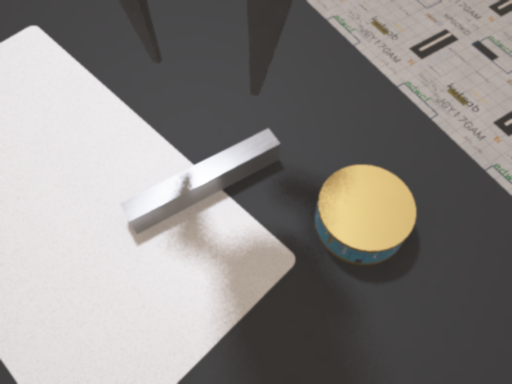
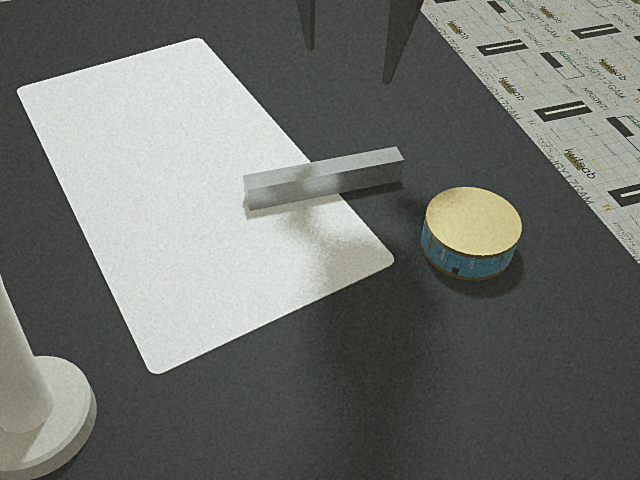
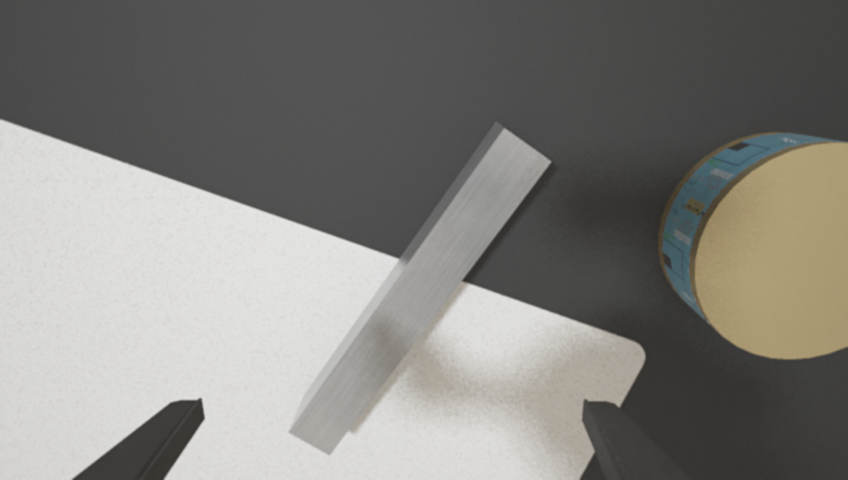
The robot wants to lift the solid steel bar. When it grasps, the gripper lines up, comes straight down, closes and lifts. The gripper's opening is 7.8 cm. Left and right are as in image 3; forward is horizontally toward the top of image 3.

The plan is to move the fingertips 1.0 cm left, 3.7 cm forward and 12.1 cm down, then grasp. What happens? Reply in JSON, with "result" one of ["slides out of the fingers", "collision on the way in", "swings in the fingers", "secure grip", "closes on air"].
{"result": "collision on the way in"}

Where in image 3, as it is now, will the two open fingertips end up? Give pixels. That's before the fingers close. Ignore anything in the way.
(294, 149) and (486, 147)

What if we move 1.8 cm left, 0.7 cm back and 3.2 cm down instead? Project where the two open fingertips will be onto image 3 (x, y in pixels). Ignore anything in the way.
(192, 358) and (481, 358)

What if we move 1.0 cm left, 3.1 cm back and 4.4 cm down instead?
(245, 407) and (502, 408)
